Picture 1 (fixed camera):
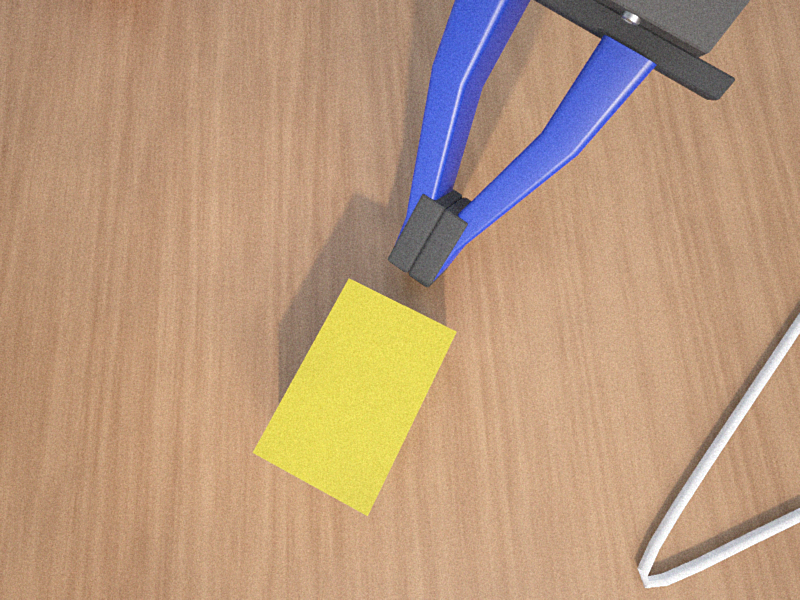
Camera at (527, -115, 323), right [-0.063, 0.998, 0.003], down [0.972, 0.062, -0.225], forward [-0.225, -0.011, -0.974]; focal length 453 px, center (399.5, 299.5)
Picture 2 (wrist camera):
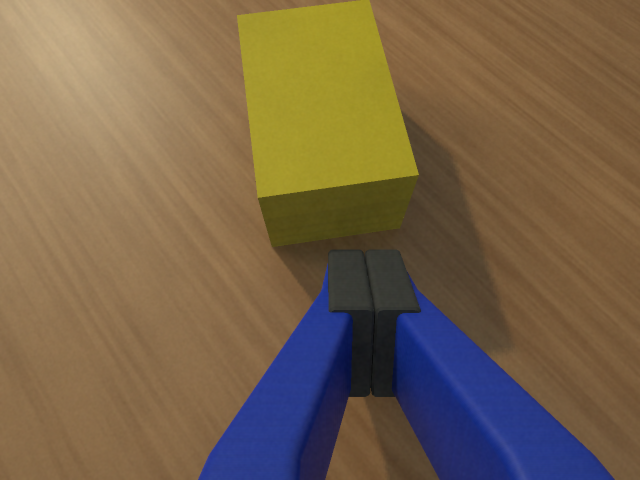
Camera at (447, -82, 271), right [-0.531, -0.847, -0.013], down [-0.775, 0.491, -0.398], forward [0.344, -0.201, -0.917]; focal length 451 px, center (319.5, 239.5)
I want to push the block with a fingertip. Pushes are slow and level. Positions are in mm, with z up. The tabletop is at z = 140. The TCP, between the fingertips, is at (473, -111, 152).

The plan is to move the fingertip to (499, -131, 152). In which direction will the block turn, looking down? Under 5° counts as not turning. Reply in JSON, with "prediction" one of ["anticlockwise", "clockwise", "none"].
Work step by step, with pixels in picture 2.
The push goes from (362, 288) to (370, 183).
In picture 2, it goes mostly up.
The center of mass is at (320, 124). Projected to the push's height, it's at (320, 131).
The push's line passes right of the center of mass.
Pushing up, right of the center of mass, turns it counterclockwise.
Answer: {"prediction": "anticlockwise"}

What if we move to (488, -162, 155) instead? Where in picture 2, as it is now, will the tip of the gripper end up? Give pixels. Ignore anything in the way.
(474, 157)
